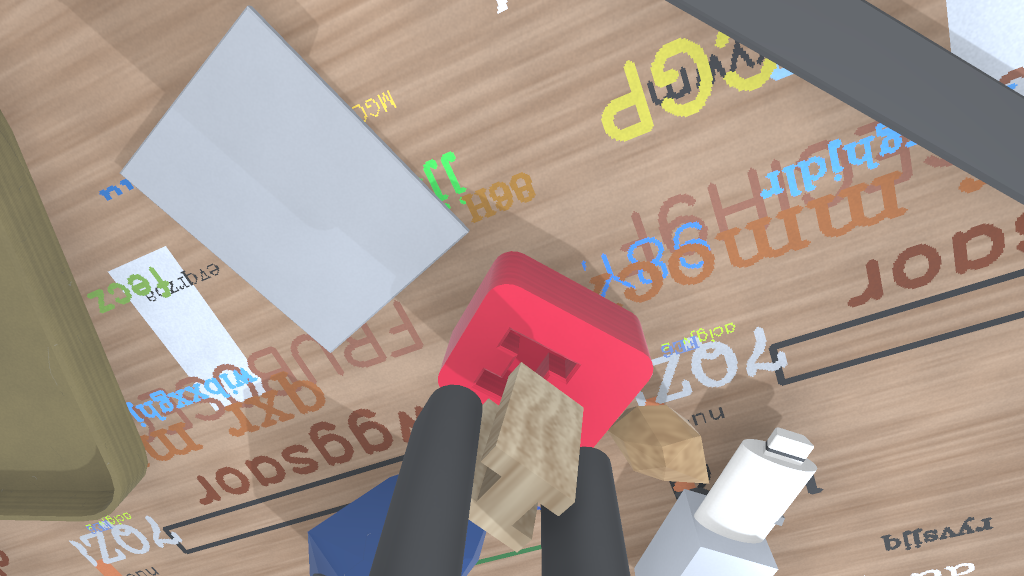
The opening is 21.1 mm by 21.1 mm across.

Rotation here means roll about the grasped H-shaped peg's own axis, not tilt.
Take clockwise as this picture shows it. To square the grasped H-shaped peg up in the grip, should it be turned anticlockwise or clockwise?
anticlockwise
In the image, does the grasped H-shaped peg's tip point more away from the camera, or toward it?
away
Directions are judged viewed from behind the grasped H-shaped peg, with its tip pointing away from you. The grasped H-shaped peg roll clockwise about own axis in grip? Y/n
yes
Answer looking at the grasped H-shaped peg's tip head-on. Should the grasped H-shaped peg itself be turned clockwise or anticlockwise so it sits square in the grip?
clockwise
